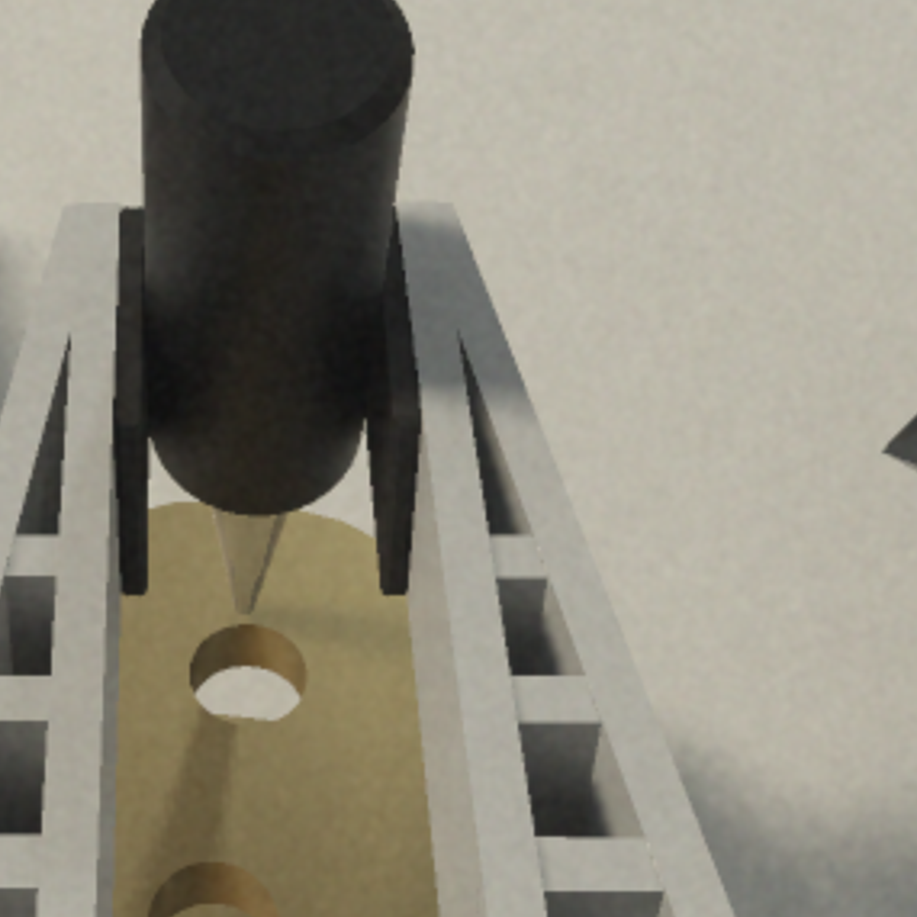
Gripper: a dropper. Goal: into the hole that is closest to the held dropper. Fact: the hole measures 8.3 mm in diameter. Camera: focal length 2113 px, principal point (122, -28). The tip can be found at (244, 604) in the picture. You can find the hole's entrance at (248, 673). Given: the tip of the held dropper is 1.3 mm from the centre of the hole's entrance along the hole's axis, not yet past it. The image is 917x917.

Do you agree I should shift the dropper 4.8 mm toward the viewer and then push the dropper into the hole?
No. Swing the dropper's upper end 14 degrees away from the viewer, pivoting on its tip. Then make that move, and slide it straight in.
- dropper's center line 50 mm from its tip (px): (266, 217)
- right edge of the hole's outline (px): (307, 675)
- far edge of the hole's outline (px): (248, 624)
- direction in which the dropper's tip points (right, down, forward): [0.02, 0.64, 0.77]
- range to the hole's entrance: 15.6 cm
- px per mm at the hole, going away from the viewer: 12.2
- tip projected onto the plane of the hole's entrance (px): (244, 615)
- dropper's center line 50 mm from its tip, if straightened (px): (250, 55)
